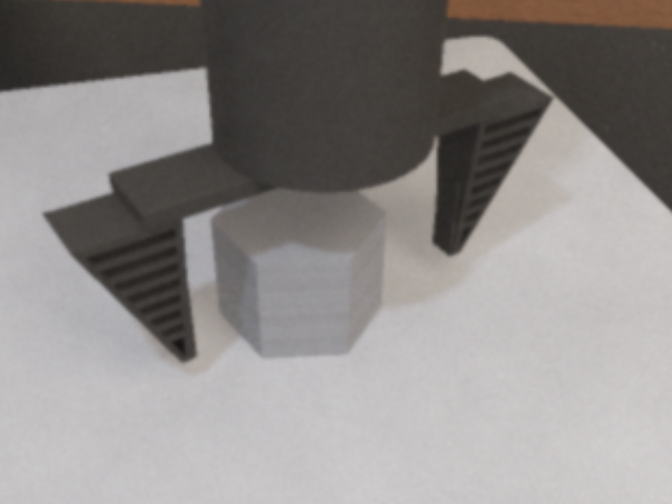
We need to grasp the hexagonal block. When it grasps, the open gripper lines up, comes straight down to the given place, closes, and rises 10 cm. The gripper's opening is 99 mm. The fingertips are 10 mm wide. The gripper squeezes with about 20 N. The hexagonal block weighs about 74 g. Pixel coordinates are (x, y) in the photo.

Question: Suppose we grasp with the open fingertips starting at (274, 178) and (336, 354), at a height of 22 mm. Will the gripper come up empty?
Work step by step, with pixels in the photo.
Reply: Way in: clear.
The fingers overlap it by 17 mm from their tips.
Width at the pads: 50 mm
Once gripped, the pads press on it about 10° from head-on.
Weight: about 74 g
Center of mass: (300, 264), 1 mm horizontally from the middle of where it's gripped
The pads can hold that.
Answer: No
